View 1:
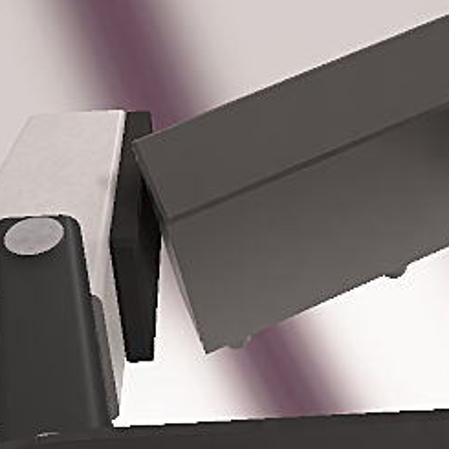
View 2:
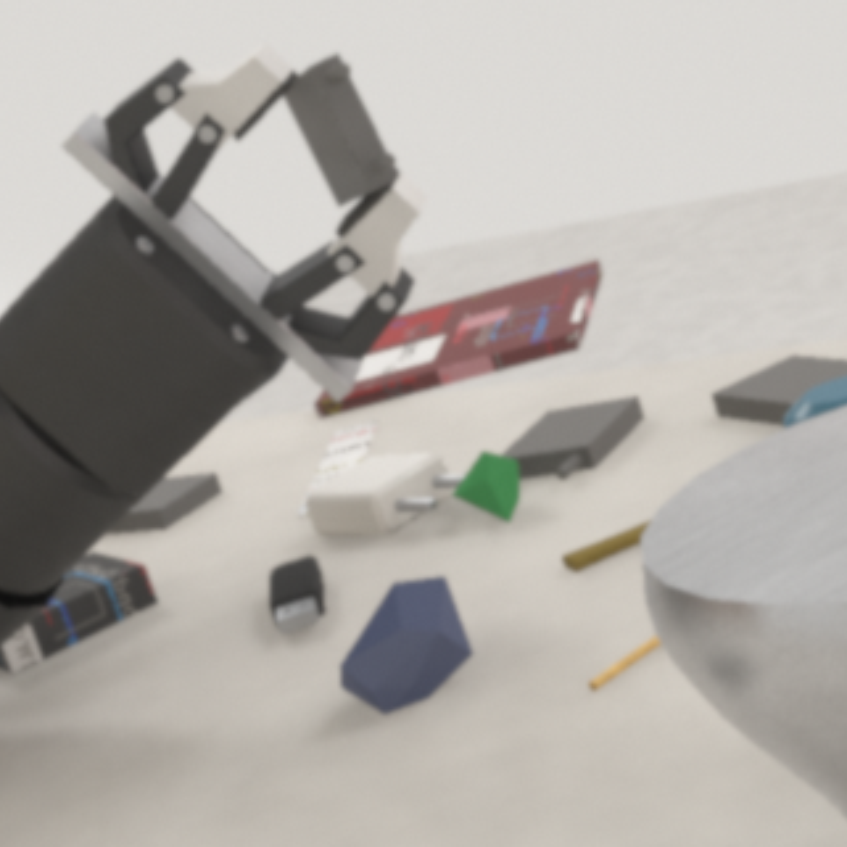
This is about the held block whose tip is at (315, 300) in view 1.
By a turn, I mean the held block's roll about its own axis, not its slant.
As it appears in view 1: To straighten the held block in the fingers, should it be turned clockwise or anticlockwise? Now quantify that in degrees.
21 degrees clockwise
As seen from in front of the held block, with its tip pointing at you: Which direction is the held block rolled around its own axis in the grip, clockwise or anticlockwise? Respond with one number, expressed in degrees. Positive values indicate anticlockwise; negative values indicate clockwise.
-21
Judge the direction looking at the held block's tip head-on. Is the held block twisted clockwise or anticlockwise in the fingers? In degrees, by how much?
21 degrees clockwise
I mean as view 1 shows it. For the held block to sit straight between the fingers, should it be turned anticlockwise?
No
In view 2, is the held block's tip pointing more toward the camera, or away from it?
Toward
